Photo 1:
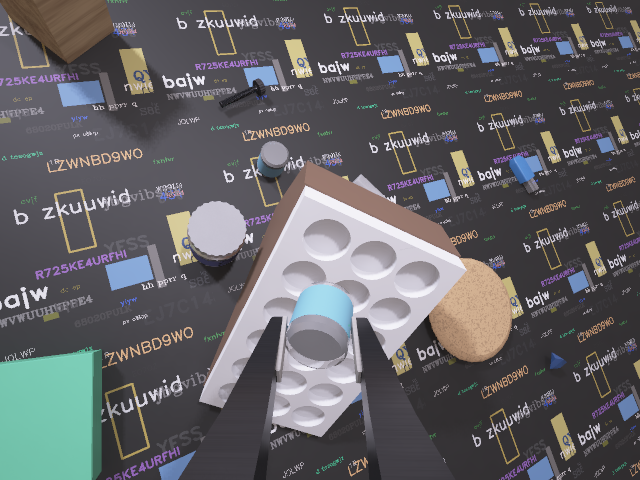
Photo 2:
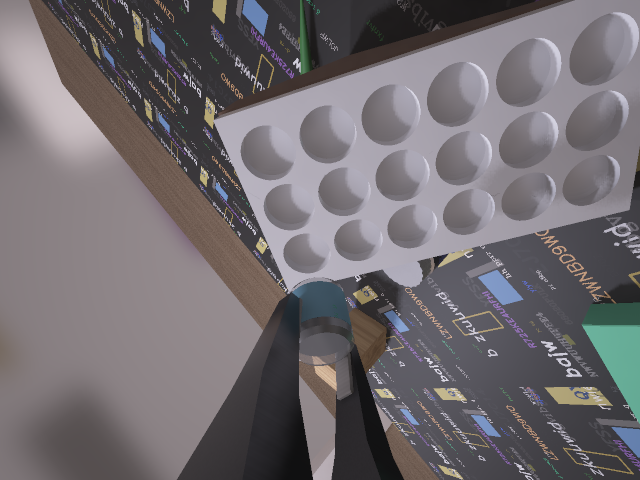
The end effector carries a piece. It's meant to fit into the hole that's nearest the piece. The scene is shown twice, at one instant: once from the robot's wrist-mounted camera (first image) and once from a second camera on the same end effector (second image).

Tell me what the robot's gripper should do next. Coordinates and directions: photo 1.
Tilt the piece's rear end 10 deg to the right, pivoting on its leading end. Shift the piece 1 mm to the right and 8 mm toward the viewer. Then push it straight in.
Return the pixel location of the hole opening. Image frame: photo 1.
x=326, y=240
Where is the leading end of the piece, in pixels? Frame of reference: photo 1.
x=326, y=301
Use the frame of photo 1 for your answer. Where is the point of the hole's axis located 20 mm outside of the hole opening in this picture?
x=327, y=260
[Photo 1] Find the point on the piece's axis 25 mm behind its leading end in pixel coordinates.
x=316, y=342
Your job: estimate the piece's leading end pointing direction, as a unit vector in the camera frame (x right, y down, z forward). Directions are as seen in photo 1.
[0.17, -0.49, 0.85]
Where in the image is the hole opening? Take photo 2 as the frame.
x=306, y=254
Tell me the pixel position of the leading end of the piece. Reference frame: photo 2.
x=315, y=294
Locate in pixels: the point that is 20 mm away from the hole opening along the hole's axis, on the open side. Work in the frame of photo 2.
x=305, y=275
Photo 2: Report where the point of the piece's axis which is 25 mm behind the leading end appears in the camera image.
x=322, y=341
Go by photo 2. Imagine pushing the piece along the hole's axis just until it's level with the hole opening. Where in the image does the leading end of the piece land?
x=317, y=246
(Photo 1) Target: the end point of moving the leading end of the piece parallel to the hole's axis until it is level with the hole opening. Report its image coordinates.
x=325, y=252
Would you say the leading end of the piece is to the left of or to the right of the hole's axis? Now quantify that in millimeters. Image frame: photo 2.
Right, 6 mm
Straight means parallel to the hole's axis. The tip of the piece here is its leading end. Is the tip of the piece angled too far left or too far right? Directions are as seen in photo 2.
Too far left
